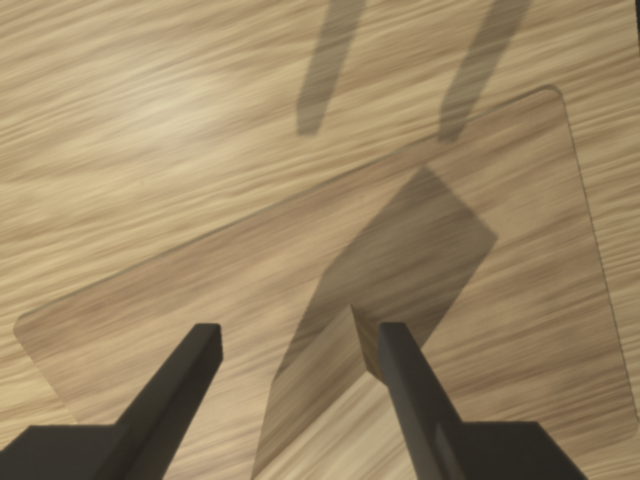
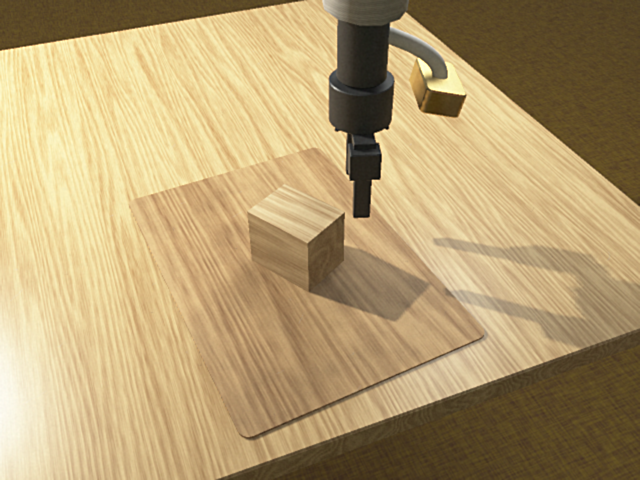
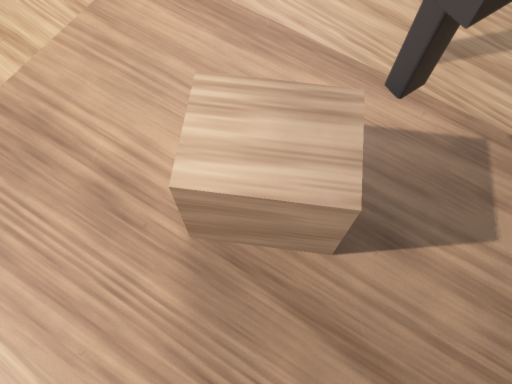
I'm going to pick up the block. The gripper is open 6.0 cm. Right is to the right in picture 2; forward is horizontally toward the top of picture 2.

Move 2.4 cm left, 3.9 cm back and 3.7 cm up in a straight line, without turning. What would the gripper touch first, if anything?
Nothing
